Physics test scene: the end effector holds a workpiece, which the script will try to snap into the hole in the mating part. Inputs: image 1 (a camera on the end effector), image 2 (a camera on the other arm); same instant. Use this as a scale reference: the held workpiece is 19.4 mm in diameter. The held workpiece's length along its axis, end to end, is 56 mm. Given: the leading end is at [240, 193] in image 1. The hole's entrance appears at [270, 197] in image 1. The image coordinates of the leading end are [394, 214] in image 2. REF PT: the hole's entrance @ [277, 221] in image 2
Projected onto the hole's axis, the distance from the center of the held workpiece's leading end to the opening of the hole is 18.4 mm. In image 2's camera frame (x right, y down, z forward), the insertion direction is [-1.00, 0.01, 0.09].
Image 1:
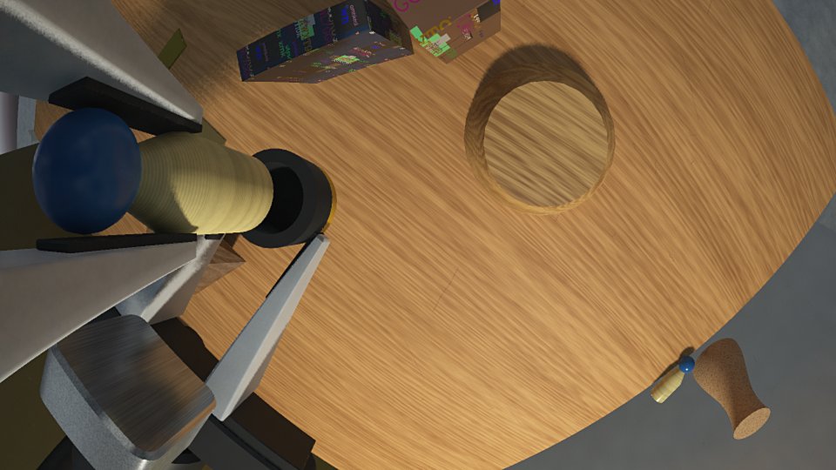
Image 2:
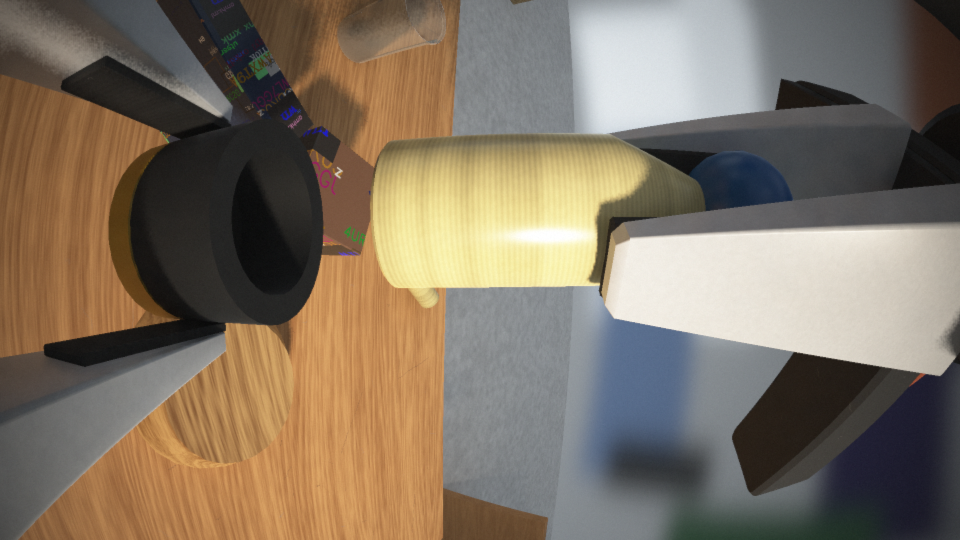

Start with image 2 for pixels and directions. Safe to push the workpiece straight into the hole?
Yes. It's lined up and straight, so push it straight in.
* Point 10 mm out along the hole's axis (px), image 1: [255, 195]
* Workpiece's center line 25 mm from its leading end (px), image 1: [178, 183]
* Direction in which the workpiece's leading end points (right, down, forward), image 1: [0.01, -0.04, 1.00]
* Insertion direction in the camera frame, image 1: [0.01, -0.04, 1.00]
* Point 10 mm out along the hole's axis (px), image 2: [337, 217]
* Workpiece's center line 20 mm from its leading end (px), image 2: [548, 209]
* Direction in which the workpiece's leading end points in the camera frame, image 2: [-1.00, 0.01, 0.09]
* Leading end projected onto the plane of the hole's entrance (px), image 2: [277, 221]
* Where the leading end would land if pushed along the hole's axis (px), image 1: [270, 197]
